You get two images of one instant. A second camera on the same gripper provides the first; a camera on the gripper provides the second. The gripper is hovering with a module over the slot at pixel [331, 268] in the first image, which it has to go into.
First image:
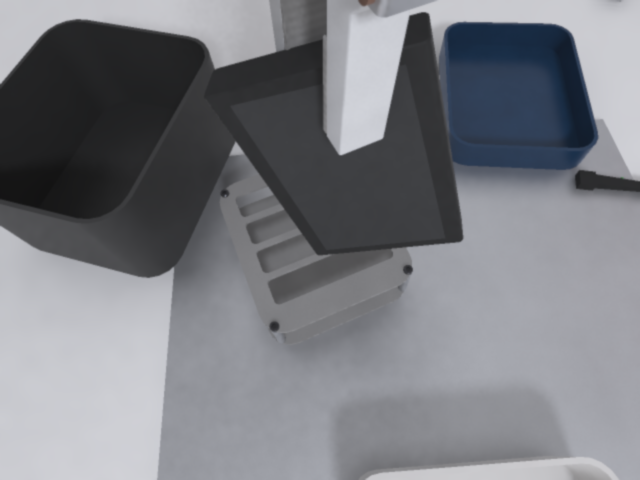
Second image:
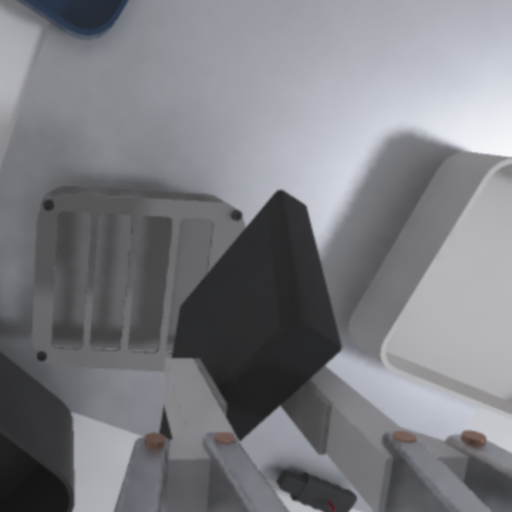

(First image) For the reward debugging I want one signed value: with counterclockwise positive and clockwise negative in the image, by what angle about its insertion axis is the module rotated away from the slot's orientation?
-27°

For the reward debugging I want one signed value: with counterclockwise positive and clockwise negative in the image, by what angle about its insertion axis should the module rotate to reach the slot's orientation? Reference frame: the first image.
27°

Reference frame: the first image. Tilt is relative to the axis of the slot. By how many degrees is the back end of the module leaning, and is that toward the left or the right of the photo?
18°, toward the left.

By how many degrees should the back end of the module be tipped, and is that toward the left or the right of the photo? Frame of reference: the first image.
18°, toward the right.

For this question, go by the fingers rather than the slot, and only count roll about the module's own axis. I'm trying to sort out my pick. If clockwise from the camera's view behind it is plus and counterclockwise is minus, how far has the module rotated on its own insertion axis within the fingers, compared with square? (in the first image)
29°

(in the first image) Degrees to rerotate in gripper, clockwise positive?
-29°

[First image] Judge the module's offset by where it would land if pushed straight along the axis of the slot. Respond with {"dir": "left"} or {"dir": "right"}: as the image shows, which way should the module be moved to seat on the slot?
{"dir": "left"}

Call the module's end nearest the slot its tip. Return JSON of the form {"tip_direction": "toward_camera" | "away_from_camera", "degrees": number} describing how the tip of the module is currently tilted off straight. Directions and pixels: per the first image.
{"tip_direction": "toward_camera", "degrees": 6}
